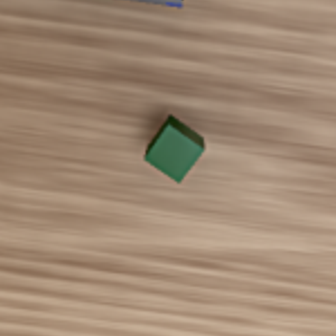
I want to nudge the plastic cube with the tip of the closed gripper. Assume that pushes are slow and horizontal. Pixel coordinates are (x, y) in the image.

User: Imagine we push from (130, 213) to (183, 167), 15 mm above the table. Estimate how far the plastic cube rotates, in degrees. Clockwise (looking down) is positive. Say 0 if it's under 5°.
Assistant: -37
